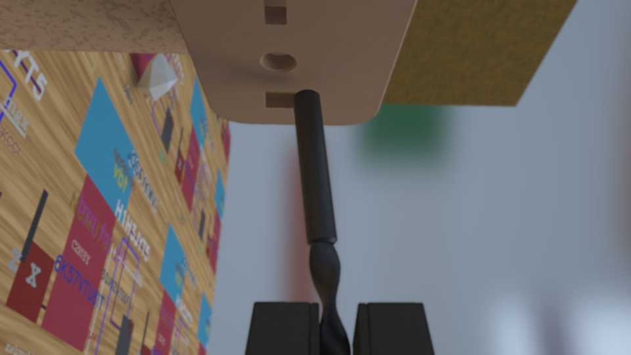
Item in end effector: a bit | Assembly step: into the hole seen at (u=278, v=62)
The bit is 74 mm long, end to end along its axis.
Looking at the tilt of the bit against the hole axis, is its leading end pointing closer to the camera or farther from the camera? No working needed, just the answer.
farther
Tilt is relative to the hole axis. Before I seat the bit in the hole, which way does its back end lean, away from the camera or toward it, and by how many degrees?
Toward the camera, by 5 degrees.
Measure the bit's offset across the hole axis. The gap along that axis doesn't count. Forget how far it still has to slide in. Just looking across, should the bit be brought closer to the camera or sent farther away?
closer
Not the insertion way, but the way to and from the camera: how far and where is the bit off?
7.8 mm too far from the camera
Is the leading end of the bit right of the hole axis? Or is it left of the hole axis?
right
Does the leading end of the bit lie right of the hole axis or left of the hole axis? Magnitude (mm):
right, 6.0 mm
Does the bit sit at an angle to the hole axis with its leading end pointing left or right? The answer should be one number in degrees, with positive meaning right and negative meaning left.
-6
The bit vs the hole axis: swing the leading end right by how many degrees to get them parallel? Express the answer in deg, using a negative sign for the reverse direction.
+6
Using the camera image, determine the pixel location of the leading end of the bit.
(306, 95)
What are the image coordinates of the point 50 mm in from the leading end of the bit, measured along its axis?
(332, 335)
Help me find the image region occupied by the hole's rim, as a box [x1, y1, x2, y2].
[262, 53, 294, 71]
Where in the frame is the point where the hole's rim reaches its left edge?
(262, 62)
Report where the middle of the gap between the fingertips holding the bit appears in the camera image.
(336, 324)
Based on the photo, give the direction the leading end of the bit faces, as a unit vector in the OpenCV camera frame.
[-0.10, -0.92, 0.38]
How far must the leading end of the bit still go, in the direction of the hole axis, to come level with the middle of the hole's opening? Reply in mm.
3.0 mm
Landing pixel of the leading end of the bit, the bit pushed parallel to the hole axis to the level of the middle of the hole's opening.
(306, 83)
